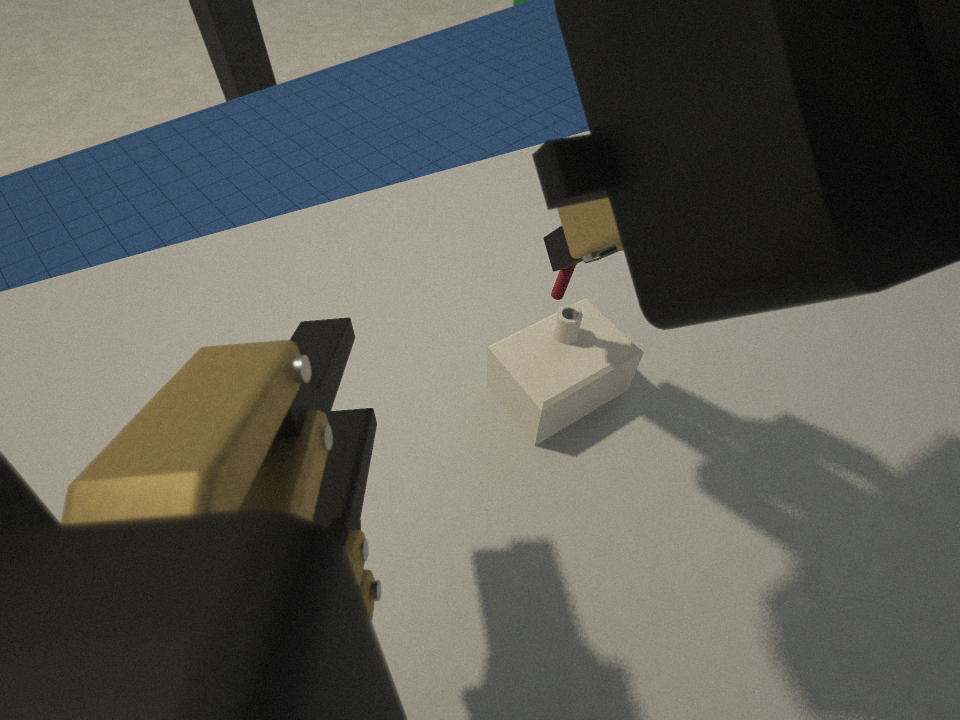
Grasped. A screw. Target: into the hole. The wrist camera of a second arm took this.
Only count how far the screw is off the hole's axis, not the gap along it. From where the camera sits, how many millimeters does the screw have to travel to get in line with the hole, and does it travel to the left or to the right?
6.5 mm, to the right

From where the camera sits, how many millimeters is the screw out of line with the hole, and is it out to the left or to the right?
6.5 mm, to the left

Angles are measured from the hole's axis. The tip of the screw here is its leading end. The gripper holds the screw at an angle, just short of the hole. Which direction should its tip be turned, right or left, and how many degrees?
Right, 8 degrees

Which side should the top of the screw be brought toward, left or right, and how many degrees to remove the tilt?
Left, 8°

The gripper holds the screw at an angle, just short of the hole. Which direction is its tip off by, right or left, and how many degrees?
Left, 8 degrees
